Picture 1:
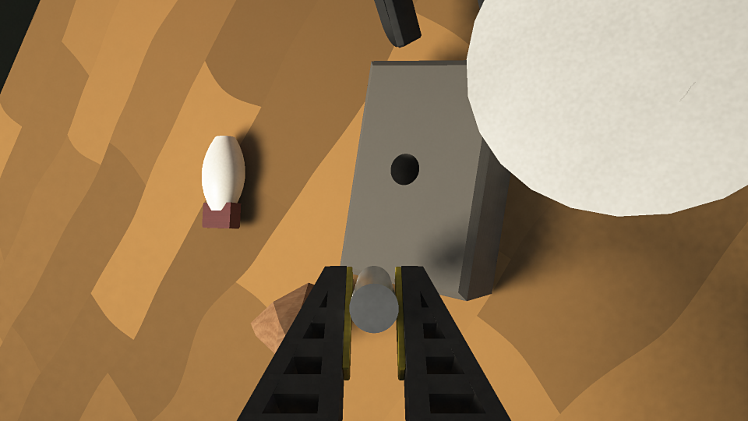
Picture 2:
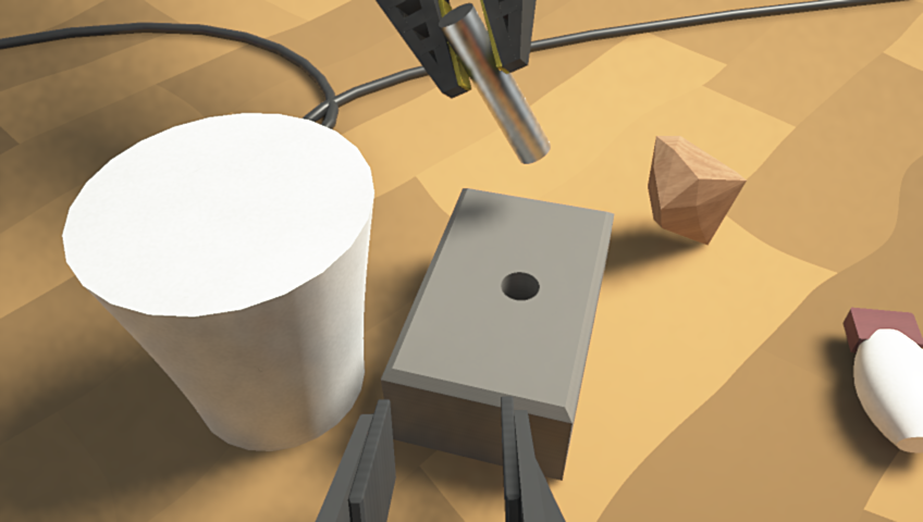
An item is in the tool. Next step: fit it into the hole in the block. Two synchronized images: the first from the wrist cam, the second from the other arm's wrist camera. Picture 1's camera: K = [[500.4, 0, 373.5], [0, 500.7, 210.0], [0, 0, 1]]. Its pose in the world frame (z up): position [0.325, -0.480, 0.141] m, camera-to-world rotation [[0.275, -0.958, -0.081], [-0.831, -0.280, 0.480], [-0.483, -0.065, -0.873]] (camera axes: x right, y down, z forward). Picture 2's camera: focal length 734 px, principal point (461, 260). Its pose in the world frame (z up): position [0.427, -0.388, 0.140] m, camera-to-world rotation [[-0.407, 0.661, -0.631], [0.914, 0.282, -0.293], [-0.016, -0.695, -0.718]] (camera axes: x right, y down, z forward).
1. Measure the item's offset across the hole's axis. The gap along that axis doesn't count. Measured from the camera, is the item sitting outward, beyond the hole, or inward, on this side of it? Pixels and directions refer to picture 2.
Outward

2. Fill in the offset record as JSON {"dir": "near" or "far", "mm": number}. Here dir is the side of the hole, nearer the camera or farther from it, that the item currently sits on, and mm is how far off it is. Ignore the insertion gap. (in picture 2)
{"dir": "far", "mm": 29}

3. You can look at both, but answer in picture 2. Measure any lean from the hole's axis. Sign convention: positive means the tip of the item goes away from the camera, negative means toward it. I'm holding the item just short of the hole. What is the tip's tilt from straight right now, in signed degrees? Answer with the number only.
-2

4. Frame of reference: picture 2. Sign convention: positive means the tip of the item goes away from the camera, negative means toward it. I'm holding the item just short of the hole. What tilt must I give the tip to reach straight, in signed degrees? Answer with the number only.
2

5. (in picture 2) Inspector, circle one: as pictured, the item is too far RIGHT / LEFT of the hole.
Right

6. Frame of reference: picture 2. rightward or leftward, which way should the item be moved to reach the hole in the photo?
leftward
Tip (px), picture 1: (373, 282)
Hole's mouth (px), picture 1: (404, 169)
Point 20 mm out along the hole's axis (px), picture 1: (366, 157)
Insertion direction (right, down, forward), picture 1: [0.48, 0.06, 0.87]
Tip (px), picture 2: (534, 152)
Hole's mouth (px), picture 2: (520, 286)
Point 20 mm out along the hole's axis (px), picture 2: (524, 217)
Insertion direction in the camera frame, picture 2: [0.02, 0.70, 0.72]
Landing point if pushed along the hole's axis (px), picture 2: (531, 198)
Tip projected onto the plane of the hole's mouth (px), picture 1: (399, 279)
